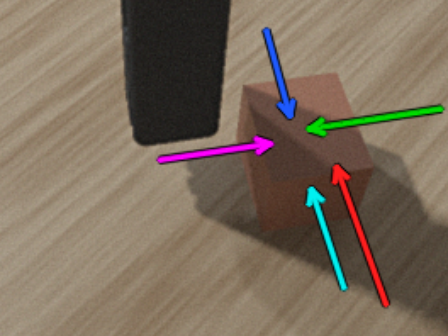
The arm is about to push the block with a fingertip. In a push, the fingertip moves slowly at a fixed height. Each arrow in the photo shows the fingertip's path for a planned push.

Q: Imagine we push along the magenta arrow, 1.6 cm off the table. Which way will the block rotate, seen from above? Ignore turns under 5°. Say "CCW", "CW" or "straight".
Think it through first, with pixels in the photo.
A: The push goes from (160, 159) to (270, 143).
In the photo, it goes mostly right.
The center of mass is at (299, 151). Projected to the push's height, it's at (302, 139).
The push's line passes through the center of mass.
Pushing right, through the center of mass, slides it with almost no turn.
Answer: straight
